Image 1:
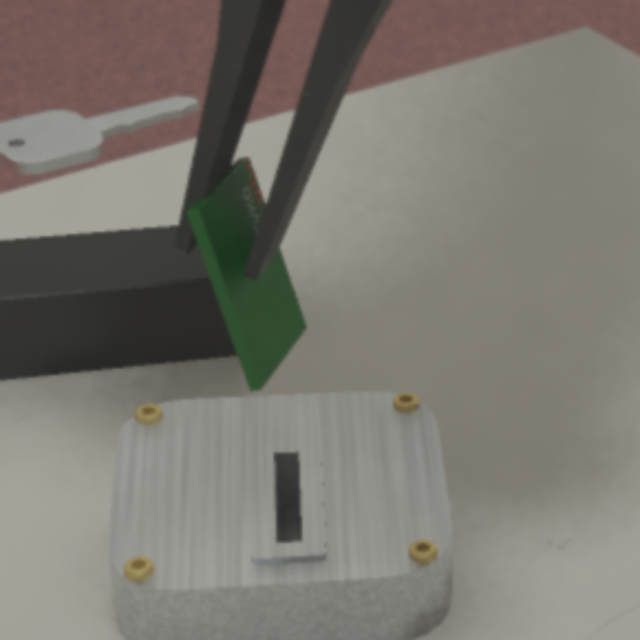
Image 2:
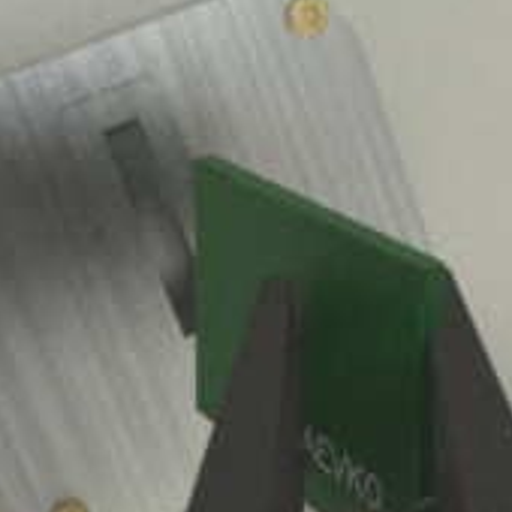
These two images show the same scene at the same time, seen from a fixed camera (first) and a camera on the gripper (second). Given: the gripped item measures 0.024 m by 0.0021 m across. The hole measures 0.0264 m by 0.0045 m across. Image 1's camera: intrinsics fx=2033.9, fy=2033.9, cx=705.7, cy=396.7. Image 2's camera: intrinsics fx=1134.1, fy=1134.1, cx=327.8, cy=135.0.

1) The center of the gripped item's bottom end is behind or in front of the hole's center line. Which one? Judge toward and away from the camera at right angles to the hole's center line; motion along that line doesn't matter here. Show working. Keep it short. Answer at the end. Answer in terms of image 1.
Image 1: leading end at [279, 359], hole at [287, 496]
Image 2: leading end at [204, 284], hole at [162, 229]
Let g be the gap along the axis, d the offset away from image 1's camera, and s the offset to the right in image 1
s ≈ -0.1 mm
In image 1 it looks 22.9 mm out along the axis: 0.8 g + 0.6 d = 22.9
In image 2 it looks 6.2 mm out along the axis: 0.24 g + 0.95 d - 0.19 s = 6.2
Solving: g = 29.3 mm, d = -0.9 mm
Answer: In front
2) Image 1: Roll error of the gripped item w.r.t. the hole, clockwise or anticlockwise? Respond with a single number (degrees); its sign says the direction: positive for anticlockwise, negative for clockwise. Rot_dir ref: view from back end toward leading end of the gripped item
-18
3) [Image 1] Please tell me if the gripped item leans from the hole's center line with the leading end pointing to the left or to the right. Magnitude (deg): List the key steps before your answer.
Leading end at [279, 359]
30 mm back along its center line: [222, 193]
If it were straight, that would be at [271, 201]
The difference has a component of 48.5 px to the left
At about 6.39 px/mm, that's 48.5 / 6.39 = 7.6 mm
Its back end leans asin(7.6 / 30) = 15° that way, so its leading end points to the right
Answer: Right, 15°
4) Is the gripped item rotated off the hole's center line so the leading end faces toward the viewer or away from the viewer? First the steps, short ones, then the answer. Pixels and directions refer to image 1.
If it were straight, the gripped item would be seen about 57° from end-on
It's seen about 70° from end-on
Its back end leans 70 - 57 = 13° away from the viewer, so its leading end points toward the viewer
Answer: Toward
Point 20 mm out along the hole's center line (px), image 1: [282, 402]
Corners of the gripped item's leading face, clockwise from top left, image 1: [296, 330], [307, 328], [262, 390], [250, 392]
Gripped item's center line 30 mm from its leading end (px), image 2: [410, 421]
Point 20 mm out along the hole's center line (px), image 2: [190, 270]
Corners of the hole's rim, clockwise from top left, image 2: [101, 130], [138, 116], [219, 322], [184, 338]
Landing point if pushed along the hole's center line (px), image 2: [159, 220]
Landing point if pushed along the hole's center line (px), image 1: [287, 499]
